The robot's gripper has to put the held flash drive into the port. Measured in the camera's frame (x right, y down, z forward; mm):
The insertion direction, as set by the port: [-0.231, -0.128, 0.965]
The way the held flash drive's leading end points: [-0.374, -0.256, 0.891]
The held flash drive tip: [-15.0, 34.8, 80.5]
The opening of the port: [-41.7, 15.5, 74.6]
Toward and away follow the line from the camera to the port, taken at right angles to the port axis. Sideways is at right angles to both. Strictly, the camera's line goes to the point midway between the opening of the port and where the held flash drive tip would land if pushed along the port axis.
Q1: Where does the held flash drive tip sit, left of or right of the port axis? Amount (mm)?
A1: right, 31 mm
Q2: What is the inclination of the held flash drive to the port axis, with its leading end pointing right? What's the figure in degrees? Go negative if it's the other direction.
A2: -11
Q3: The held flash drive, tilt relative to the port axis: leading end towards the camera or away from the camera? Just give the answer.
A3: towards
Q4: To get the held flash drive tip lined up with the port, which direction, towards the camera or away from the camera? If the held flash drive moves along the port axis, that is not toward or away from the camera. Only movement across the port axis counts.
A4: towards
